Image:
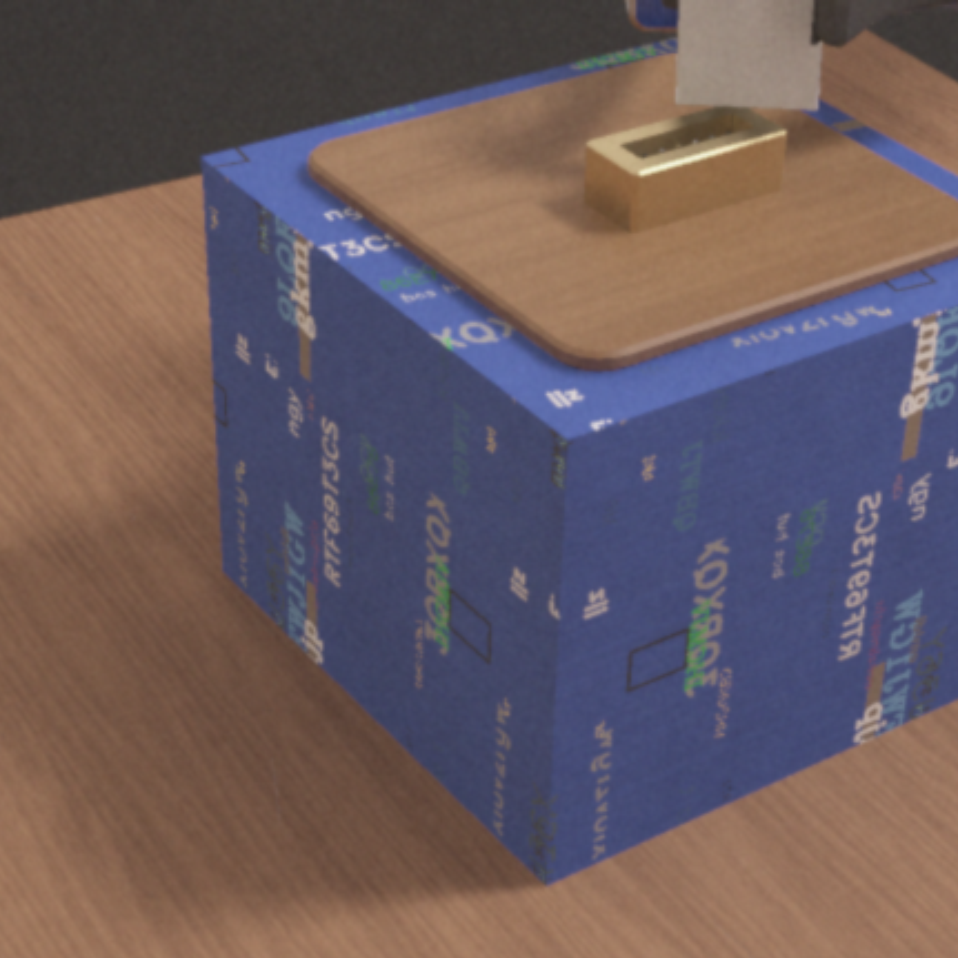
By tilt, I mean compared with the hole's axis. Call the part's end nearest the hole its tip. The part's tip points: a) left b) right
b
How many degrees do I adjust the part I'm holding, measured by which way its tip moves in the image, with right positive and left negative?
-2°
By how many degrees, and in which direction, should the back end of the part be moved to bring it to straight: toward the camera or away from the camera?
2°, toward the camera
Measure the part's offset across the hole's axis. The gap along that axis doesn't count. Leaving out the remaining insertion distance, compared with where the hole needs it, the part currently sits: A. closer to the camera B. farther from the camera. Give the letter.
B
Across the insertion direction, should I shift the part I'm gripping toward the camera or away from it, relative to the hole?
I should shift it toward the camera.
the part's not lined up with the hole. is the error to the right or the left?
to the right
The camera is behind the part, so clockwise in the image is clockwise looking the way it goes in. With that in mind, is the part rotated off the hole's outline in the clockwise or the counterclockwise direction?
It's rotated off in the clockwise direction.
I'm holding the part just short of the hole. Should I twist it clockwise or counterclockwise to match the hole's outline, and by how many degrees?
Counterclockwise, 41 degrees.
